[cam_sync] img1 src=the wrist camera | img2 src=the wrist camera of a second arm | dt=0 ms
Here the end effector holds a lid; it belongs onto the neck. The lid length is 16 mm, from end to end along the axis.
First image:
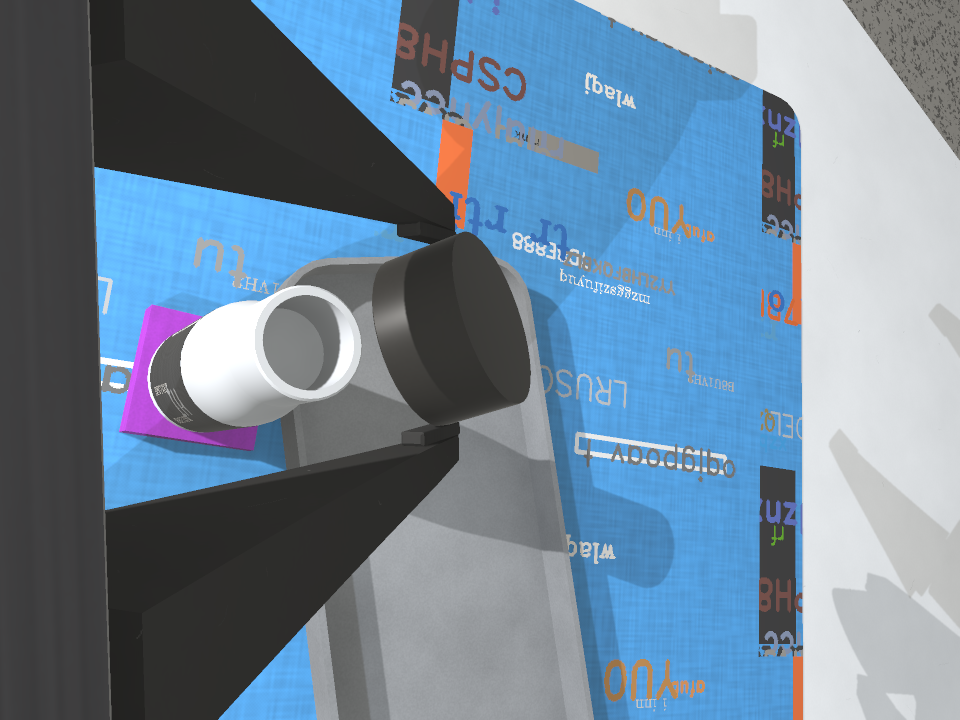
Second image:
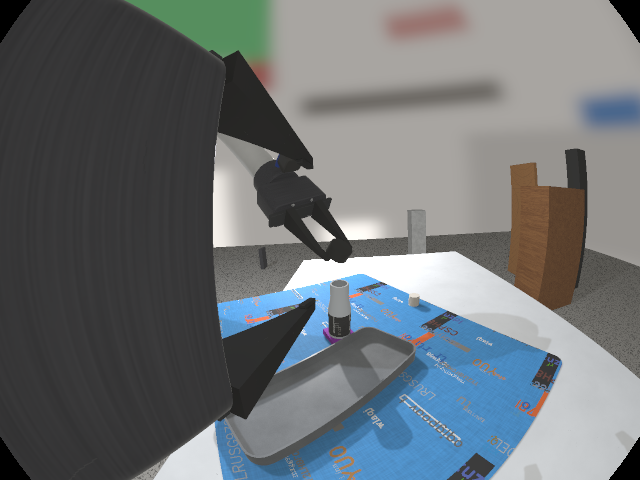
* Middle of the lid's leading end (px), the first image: (418, 342)
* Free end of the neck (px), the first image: (310, 342)
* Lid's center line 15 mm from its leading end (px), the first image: (490, 318)
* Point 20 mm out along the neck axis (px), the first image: (346, 330)
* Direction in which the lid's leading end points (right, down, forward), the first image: [-0.89, 0.29, 0.34]
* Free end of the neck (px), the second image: (339, 283)
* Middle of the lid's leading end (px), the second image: (336, 254)
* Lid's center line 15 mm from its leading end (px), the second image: (341, 247)
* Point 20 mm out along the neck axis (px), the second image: (339, 270)
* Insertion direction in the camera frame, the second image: [0.04, 0.96, 0.27]
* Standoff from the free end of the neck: 46.7 mm
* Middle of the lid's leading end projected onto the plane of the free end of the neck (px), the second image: (336, 285)
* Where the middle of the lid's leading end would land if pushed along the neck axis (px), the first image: (319, 369)
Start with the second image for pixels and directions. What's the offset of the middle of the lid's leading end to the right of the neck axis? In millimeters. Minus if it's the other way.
-3.8
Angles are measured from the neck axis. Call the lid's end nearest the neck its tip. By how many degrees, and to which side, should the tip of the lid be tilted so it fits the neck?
29° to the right
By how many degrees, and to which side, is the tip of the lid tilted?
29° to the left
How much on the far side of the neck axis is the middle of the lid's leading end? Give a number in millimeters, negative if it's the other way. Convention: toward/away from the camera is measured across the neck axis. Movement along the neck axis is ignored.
-5.5
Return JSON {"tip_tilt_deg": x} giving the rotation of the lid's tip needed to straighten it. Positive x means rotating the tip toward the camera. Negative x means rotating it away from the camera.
{"tip_tilt_deg": 20}
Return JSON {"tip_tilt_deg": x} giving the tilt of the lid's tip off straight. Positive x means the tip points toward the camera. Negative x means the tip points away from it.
{"tip_tilt_deg": -20}
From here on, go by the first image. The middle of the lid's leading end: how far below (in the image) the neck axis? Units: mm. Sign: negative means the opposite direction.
6.7
